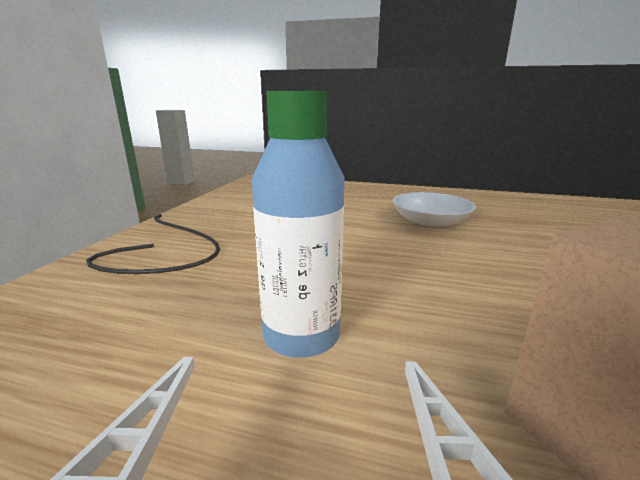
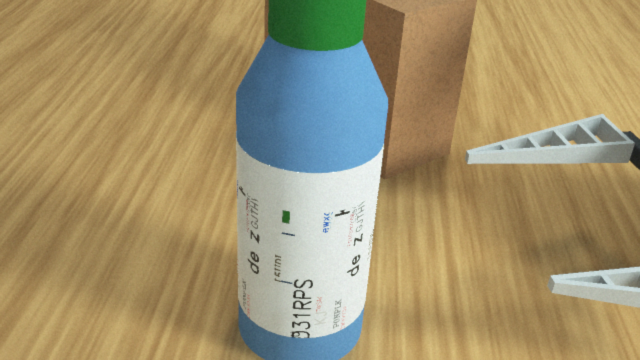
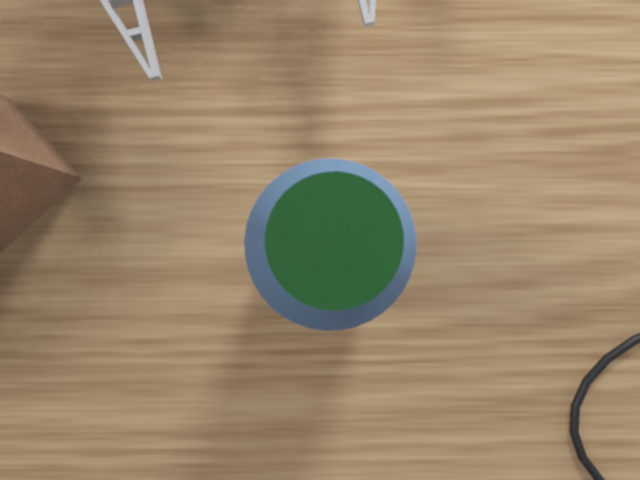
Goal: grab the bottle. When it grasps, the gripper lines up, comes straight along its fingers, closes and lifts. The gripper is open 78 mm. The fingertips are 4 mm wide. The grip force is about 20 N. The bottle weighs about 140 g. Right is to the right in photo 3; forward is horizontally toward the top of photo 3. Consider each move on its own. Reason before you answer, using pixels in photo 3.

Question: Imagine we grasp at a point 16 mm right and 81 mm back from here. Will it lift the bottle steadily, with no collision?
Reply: Open fingertips: (202, 296) and (408, 244)
Their height above the table: 43 mm
Way in: clear.
The fingers overlap it by 30 mm from their tips.
Width at the pads: 46 mm
Once gripped, the pads press on it head-on.
Weight: about 140 g
Center of mass: (328, 246)
The pads can hold that.
Answer: Yes

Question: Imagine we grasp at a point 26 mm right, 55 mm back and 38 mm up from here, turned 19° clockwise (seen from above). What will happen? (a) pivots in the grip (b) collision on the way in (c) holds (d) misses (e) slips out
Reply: Open fingertips: (207, 177) and (466, 200)
Their height above the table: 81 mm
Way in: clear.
The fingers overlap it by 7 mm from their tips.
They meet a corner or a slope.
That's too steep for friction to hold.
Answer: e

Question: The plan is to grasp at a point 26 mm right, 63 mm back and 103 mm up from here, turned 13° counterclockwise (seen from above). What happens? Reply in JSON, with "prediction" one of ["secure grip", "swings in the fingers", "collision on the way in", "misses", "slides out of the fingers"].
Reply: Open fingertips: (155, 286) and (533, 94)
Their height above the table: 145 mm
Way in: clear.
Between the pads: nothing. They close 7 mm to the side of it.
Answer: {"prediction": "misses"}

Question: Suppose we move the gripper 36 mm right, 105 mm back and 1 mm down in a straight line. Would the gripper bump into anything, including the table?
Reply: Path of the gripper's tip: (262, 51) to (361, 337)
Height above the table: 43 mm to 42 mm
Nothing is in the way.
Answer: No
